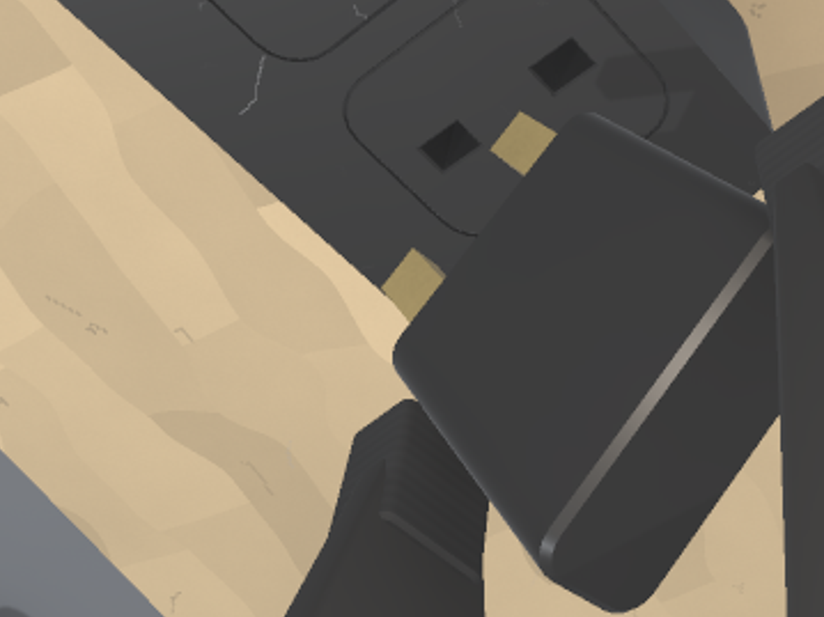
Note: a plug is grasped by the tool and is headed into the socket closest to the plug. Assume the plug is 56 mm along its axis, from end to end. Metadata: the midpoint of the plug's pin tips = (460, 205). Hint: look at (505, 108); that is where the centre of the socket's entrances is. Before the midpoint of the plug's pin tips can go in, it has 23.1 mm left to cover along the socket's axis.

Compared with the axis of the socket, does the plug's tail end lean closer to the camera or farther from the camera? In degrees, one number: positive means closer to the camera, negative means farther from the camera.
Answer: +19
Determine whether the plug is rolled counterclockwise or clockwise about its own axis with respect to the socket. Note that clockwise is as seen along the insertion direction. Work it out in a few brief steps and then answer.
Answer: Across its tip, its midline runs from (391, 294) to (528, 118)
Matched to the socket, that would run from (386, 290) to (532, 122)
So it's rolled about 3° counterclockwise
=> Counterclockwise
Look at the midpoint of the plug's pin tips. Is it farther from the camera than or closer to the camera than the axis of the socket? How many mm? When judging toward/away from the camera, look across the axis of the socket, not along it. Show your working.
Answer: Tip at (460, 205), socket at (505, 108)
Gap along the axis ≈ 23.1 mm
Pushed straight in, it lands at (479, 113)
Its miss has a component of 9.7 px farther from the camera
Scale that way ≈ 5.82 px/mm
Offset = 9.7 / 5.82 = 1.7 mm
=> 1.7 mm farther
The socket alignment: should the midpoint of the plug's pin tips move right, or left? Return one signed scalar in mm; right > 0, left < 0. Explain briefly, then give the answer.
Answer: Tip at (460, 205), socket at (505, 108)
Gap along the axis ≈ 23.1 mm
Pushed straight in, it lands at (479, 113)
Its miss has a component of 24.7 px left
Scale that way ≈ 6.79 px/mm
Offset = 24.7 / 6.79 = 3.6 mm
=> +3.6
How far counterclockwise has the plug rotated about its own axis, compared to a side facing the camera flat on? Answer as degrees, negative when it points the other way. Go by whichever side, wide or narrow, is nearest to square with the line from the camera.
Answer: +3
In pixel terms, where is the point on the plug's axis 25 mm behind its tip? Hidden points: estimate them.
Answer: (548, 280)
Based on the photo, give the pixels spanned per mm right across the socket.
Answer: 6.8
